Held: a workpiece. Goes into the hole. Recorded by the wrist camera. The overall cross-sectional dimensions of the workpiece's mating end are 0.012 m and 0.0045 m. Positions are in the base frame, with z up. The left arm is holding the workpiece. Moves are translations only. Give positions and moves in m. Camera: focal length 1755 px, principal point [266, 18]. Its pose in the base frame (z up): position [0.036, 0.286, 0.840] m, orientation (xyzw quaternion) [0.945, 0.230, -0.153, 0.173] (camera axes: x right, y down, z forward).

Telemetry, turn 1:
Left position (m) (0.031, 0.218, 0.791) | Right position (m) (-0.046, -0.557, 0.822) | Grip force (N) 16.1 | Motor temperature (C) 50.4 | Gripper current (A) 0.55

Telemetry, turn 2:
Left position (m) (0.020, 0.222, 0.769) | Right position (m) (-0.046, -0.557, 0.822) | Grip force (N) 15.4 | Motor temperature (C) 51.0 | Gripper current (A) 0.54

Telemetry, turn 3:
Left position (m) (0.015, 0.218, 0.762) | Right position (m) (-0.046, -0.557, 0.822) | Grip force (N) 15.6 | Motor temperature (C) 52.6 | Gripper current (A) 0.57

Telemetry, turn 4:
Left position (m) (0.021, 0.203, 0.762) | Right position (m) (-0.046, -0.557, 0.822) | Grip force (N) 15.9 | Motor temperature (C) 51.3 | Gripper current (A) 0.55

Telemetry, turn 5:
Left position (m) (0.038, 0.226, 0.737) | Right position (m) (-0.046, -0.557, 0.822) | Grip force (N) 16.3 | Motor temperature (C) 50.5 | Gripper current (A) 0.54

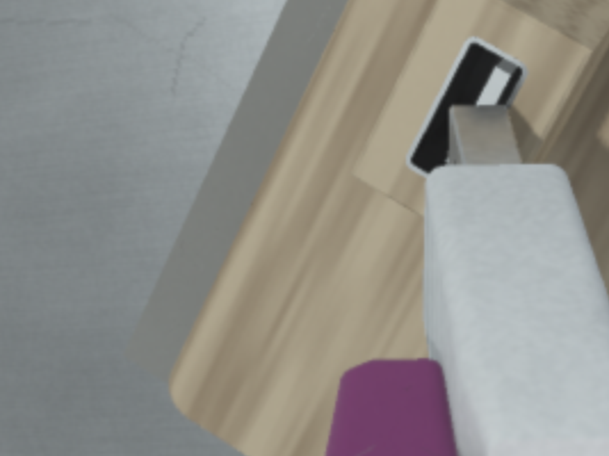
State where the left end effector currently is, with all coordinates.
(0.038, 0.226, 0.737)

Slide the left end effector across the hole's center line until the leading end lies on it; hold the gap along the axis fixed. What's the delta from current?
(-0.003, 0.002, 0.000)
